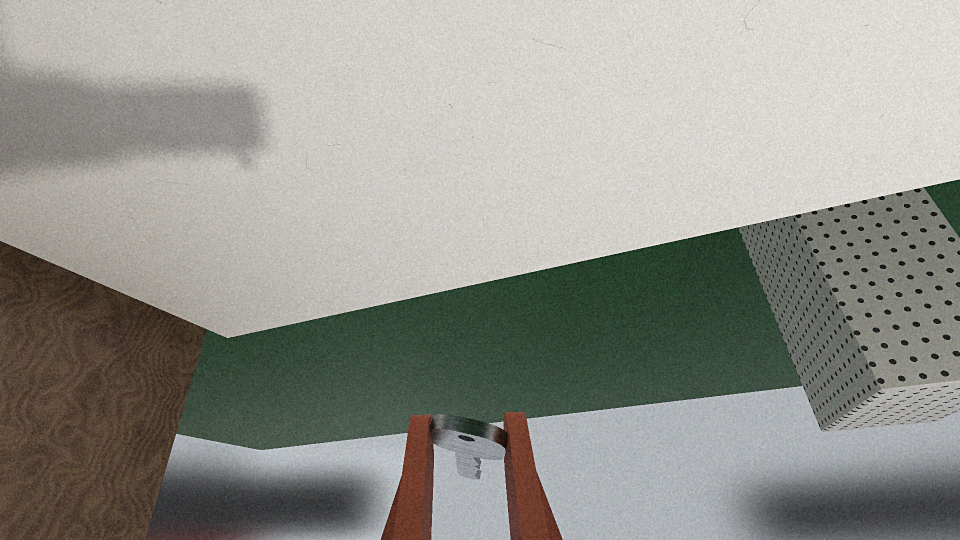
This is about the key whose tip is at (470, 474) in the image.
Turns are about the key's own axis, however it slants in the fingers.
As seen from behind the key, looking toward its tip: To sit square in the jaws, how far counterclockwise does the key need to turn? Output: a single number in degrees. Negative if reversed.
15

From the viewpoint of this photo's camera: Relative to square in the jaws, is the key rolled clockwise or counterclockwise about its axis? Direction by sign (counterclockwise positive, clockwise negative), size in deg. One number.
-15

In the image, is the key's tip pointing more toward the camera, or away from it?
away
